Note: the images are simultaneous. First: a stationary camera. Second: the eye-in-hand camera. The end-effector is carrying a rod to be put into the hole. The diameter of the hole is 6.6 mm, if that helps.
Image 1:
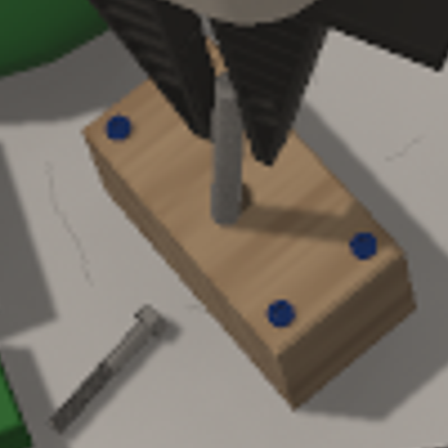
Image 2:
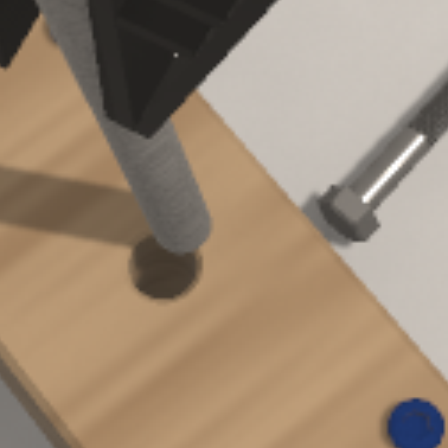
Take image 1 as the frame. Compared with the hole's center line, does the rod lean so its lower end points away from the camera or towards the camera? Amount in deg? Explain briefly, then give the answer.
If it were straight, the rod would be seen about 26° from end-on
It's seen about 21° from end-on
Its top leans 26 - 21 = 5° towards the camera, so its lower end points away from the camera
So: Away, 5 deg
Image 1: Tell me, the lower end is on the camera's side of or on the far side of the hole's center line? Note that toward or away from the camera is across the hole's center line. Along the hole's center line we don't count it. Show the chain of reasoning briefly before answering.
Image 1: lower end at (225, 213), hole at (236, 196)
Image 2: lower end at (183, 226), hole at (162, 264)
Let g be the gap along the axis, d the offset away from image 1's camera, and s the offset to the right in image 1
s ≈ -2.9 mm
In image 1 it looks -2.4 mm out along the axis: 0.44 g + 0.9 d + 0.01 s = -2.4
In image 2 it looks 3.4 mm out along the axis: 0.28 g - 0.94 d - 0.18 s = 3.4
Solving: g = 0.5 mm, d = -2.9 mm
So: Camera's side
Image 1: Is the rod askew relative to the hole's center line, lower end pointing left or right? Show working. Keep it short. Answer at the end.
Lower end at (225, 213)
50 mm back along its center line: (229, 111)
If it were straight, that would be at (188, 96)
The difference has a component of 34.9 px right
At about 5.64 px/mm, that's 34.9 / 5.64 = 6.2 mm
Its top leans asin(6.2 / 50) = 7° that way, so its lower end points left
So: Left
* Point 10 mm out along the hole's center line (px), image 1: (229, 174)
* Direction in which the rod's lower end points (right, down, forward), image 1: [-0.09, 0.54, 0.84]
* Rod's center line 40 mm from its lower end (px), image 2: (96, 36)
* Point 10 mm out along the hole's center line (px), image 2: (159, 233)
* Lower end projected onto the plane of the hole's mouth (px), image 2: (183, 228)
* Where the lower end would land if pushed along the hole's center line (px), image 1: (225, 214)
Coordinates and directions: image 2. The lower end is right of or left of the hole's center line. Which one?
Right
